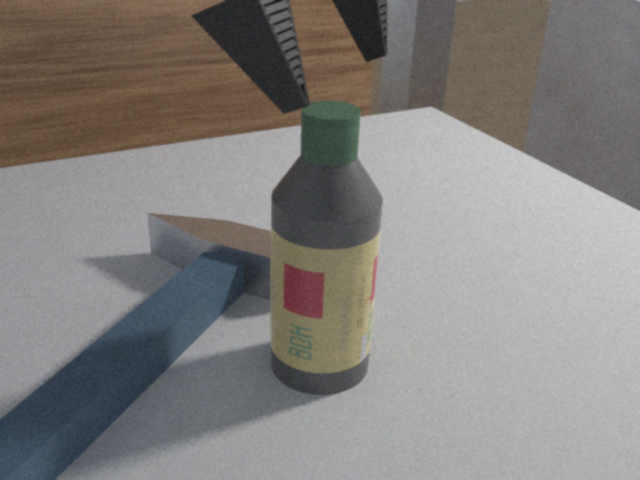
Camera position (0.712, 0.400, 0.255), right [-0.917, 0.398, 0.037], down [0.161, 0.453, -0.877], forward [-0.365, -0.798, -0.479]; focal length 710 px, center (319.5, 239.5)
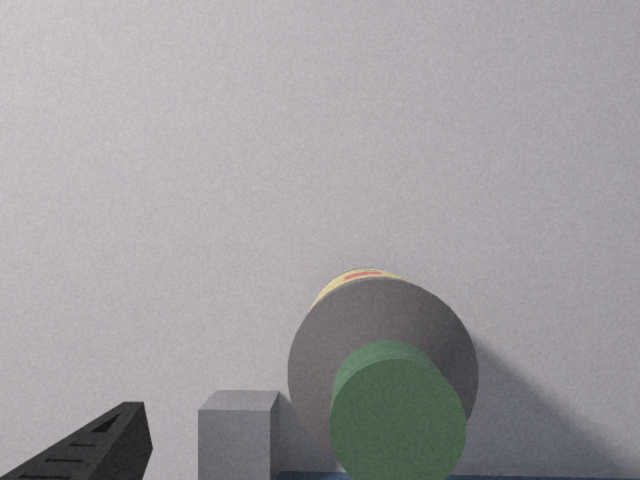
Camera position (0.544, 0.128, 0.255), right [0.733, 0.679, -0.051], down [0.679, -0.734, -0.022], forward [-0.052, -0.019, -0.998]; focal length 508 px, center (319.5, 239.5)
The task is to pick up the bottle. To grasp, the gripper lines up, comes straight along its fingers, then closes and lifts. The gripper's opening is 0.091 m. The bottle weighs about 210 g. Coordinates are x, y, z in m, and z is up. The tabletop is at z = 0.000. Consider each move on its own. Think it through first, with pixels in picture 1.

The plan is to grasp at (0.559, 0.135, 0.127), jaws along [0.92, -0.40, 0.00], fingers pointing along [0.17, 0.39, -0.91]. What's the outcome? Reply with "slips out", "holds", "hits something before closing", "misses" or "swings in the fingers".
Open fingertips: (288, 166) and (484, 173)
Their height above the table: 0.127 m
Way in: clear.
The fingers overlap it by 0.027 m from their tips.
Width at the pads: 0.029 m
Once gripped, the pads press on it about 5° from head-on.
Weight: about 210 g
Center of mass: (323, 268)
The pads can hold that.
Answer: holds

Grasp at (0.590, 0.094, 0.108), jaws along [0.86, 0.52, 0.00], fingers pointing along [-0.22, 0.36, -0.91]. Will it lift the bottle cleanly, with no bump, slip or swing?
Open fingertips: (230, 213) and (340, 156)
Their height above the table: 0.108 m
Way in: clear.
The fingers overlap it by 0.009 m from their tips.
They meet a corner or a slope.
That's too steep for friction to hold.
Answer: No

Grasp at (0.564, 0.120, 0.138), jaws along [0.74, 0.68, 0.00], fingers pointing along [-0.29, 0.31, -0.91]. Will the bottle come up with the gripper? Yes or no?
Open fingertips: (323, 171) and (393, 111)
Their height above the table: 0.138 m
Way in: clear.
The fingers overlap it by 0.015 m from their tips.
Width at the pads: 0.027 m
Once gripped, the pads press on it about 5° from head-on.
Weight: about 210 g
Center of mass: (323, 268)
The pads can hold that.
Answer: Yes

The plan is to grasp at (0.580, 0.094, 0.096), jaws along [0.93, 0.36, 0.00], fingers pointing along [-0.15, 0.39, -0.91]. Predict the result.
Open fingertips: (240, 227) and (367, 178)
Their height above the table: 0.096 m
Way in: clear.
The fingers overlap it by 0.022 m from their tips.
Width at the pads: 0.051 m
Once gripped, the pads press on it about 20° from head-on.
Weight: about 210 g
Center of mass: (323, 268)
The pads can hold that.
Answer: It's held firmly, and lifts cleanly.

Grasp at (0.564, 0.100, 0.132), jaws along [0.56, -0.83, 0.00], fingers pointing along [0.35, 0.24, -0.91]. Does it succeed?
Open fingertips: (269, 117) and (427, 157)
Their height above the table: 0.132 m
Way in: clear.
The fingers overlap it by 0.010 m from their tips.
They meet a corner or a slope.
That's too steep for friction to hold.
Answer: No
